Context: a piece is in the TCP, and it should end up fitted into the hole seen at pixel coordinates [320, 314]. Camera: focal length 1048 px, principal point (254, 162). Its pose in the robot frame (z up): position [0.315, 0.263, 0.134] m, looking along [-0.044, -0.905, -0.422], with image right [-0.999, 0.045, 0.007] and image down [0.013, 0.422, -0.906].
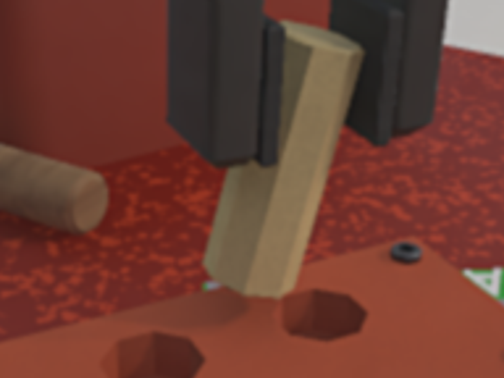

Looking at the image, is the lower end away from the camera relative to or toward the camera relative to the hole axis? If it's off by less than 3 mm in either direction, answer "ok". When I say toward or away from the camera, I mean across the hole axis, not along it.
ok

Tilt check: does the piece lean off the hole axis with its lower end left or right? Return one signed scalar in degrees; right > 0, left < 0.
-14

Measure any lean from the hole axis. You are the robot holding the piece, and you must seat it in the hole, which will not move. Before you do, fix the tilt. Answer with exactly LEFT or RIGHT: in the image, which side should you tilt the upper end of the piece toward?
LEFT

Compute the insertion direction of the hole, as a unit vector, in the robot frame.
[0.00, 0.00, -1.00]

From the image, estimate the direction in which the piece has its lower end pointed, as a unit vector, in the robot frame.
[0.25, 0.11, -0.96]

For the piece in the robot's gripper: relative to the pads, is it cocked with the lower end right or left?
Left

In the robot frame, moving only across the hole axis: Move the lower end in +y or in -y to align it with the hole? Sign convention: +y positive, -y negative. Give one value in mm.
1.4

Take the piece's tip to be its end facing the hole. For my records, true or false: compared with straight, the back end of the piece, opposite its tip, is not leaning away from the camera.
False

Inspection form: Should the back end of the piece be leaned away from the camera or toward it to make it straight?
The back end should be leaned 8° toward the camera.

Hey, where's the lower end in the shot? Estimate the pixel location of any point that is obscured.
(247, 278)

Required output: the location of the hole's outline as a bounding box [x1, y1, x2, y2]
[273, 289, 367, 341]

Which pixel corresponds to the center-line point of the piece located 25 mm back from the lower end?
(305, 74)

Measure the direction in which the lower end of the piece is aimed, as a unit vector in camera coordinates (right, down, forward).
[-0.25, 0.92, 0.29]

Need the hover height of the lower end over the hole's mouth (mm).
4.2 mm

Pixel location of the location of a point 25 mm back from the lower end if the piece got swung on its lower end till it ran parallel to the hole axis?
(248, 75)

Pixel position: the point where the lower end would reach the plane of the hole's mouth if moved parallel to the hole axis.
(247, 309)
